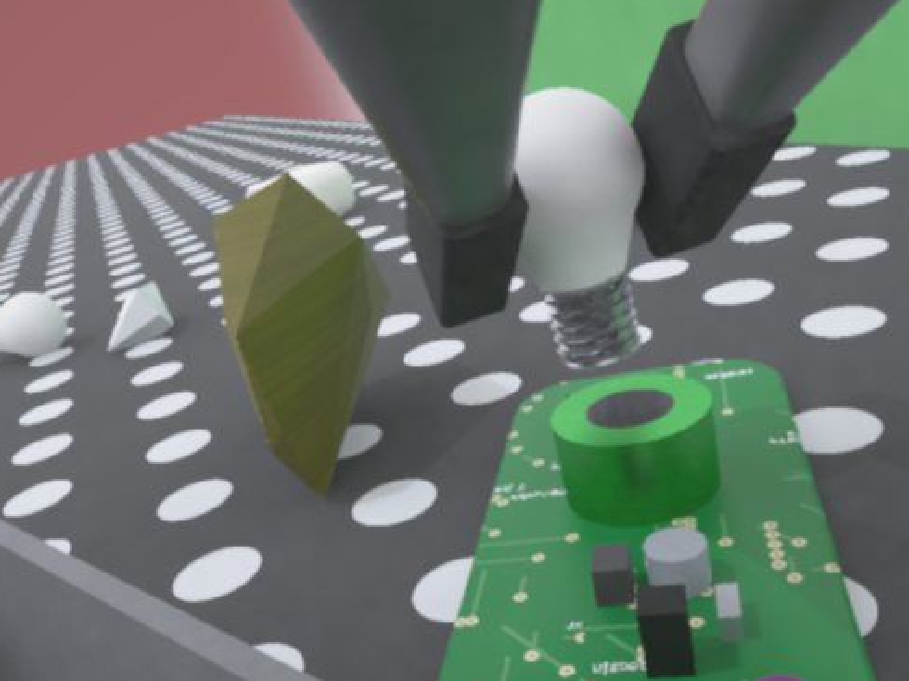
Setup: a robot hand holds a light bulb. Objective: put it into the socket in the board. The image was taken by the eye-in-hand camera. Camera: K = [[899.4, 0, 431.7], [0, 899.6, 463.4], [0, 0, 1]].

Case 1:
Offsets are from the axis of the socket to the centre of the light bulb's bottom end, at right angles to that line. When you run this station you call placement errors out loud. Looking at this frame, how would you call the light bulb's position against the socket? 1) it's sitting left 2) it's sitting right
1
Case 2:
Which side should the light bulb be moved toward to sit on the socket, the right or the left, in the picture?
right
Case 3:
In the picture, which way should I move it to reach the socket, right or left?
right
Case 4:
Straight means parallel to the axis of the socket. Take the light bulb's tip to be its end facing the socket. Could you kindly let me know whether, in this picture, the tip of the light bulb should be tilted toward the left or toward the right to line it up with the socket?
The tip should be tilted toward the left.
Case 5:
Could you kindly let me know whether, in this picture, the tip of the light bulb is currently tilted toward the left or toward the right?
The tip is tilted toward the right.
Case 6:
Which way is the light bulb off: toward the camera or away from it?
Away from the camera, 3 mm.
